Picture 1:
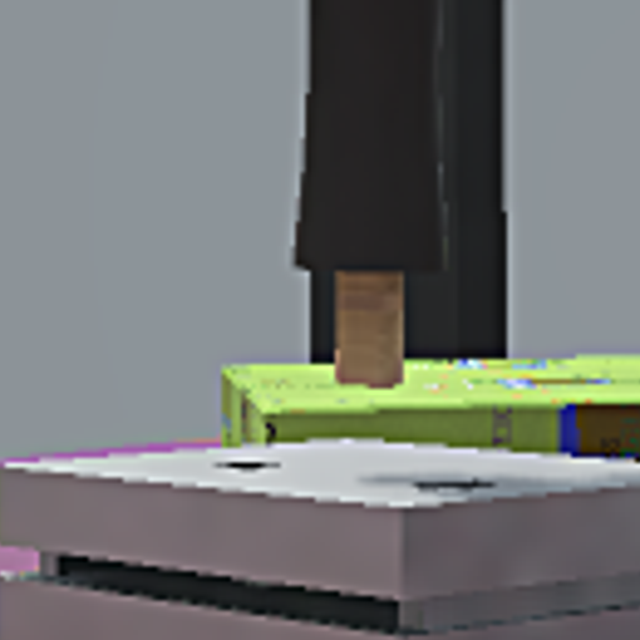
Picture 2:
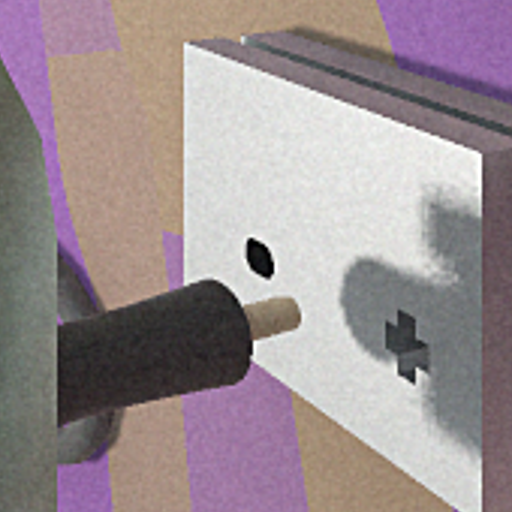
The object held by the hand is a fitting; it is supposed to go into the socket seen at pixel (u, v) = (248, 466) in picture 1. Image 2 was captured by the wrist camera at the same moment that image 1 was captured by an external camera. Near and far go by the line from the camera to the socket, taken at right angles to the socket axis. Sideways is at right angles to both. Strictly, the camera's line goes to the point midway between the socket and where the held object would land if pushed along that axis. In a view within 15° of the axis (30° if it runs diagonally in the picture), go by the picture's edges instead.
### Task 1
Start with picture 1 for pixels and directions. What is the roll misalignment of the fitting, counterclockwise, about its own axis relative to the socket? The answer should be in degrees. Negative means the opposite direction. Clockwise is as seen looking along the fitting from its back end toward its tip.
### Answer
21

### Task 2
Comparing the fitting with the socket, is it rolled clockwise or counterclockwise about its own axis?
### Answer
counterclockwise

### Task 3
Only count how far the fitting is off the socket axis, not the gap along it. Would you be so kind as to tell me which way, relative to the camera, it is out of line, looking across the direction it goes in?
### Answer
Toward the camera

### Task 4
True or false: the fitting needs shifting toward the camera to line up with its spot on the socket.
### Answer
False
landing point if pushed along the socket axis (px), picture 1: (370, 476)
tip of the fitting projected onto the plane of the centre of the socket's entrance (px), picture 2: (339, 300)

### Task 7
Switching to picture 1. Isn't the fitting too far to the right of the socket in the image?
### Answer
Yes

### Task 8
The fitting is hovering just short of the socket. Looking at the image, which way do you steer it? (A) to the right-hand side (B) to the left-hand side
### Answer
B
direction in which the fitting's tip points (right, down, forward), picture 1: [-0.02, 1.00, 0.03]
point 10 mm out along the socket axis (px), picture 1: (246, 353)
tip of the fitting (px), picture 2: (286, 312)

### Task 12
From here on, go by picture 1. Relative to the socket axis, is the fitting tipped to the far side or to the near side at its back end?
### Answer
near side

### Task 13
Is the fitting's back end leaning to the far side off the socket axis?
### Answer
no
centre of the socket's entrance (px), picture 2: (259, 258)
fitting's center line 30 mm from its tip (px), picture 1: (373, 33)
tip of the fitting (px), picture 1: (369, 385)
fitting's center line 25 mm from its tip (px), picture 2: (103, 362)
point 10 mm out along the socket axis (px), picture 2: (194, 272)
